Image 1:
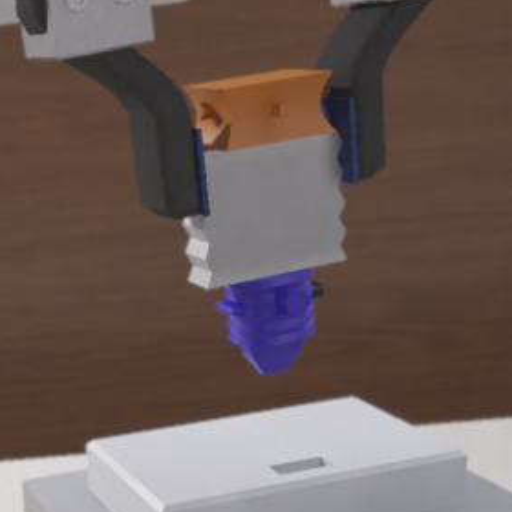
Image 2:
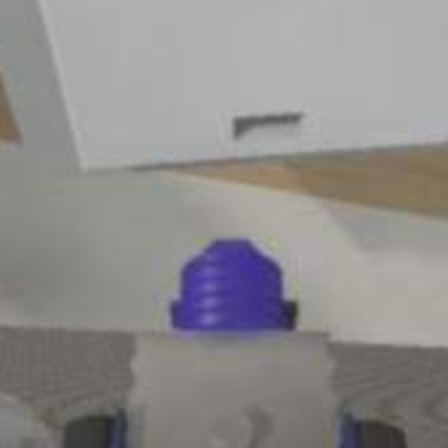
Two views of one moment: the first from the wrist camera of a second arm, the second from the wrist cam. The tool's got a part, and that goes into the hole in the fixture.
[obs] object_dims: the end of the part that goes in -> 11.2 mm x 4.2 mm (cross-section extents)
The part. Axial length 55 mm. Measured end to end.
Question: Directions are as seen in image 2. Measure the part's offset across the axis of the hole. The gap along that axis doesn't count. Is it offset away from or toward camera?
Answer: Away
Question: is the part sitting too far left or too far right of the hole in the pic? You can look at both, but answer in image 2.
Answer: too far left
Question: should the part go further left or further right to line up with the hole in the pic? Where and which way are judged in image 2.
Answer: further right
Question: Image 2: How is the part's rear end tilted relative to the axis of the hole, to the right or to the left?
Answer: left
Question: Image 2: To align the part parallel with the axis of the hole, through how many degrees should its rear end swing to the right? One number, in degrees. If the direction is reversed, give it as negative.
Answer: +4
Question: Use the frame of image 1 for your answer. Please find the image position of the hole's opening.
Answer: [300, 465]
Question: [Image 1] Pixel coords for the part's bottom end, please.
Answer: [273, 371]
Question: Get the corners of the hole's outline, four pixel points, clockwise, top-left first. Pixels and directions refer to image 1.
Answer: [267, 466], [320, 456], [334, 464], [280, 474]
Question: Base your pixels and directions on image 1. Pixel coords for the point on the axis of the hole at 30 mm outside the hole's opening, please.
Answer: [303, 327]
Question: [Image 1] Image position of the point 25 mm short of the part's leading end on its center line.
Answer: [265, 246]
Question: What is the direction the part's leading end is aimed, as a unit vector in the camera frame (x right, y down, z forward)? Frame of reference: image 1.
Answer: [0.13, 0.91, 0.40]
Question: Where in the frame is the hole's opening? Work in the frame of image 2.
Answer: [267, 127]
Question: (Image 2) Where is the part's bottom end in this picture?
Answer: [231, 242]
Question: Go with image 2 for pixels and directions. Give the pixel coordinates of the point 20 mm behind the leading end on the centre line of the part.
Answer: [231, 344]
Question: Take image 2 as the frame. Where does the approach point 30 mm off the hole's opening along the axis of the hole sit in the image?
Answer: [289, 255]
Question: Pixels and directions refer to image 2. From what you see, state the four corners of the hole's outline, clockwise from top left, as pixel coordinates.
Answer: [232, 117], [303, 112], [301, 136], [233, 141]
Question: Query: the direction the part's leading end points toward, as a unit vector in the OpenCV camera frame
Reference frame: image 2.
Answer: [0.01, -0.81, 0.59]
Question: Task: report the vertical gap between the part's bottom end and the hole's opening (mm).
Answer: 23
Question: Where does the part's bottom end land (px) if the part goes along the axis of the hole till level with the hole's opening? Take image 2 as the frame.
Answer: [220, 147]
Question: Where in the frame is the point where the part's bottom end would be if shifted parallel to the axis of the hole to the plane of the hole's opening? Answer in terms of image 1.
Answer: [272, 478]
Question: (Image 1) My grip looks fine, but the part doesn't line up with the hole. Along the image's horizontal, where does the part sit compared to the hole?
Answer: To the left of it.
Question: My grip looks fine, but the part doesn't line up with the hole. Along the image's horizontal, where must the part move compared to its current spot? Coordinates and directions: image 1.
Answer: To the right of it.
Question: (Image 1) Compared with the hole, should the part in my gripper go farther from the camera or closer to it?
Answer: It should go farther from the camera.
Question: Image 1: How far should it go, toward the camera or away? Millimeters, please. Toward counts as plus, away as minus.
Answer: -8 mm
